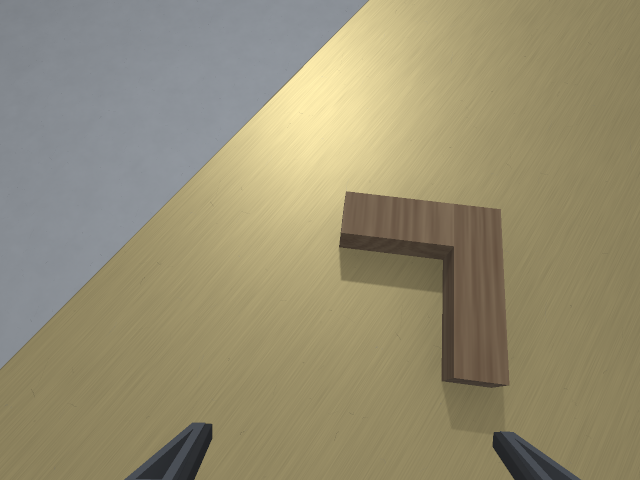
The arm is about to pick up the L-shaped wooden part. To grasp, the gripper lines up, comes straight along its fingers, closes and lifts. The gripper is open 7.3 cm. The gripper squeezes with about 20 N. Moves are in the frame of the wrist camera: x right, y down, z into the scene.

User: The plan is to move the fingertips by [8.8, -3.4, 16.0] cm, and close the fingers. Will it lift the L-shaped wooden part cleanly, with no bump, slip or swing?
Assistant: Yes

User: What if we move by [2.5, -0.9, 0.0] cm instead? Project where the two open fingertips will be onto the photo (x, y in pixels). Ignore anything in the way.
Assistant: [309, 395] and [588, 403]

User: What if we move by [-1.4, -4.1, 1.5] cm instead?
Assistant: [179, 270] and [425, 277]

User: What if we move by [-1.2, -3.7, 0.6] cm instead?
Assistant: [176, 286] and [441, 294]

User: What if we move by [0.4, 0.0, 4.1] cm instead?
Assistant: [253, 377] and [454, 383]

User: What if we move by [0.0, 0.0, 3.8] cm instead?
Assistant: [240, 381] and [447, 387]

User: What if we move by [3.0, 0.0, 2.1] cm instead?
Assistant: [327, 399] and [561, 406]
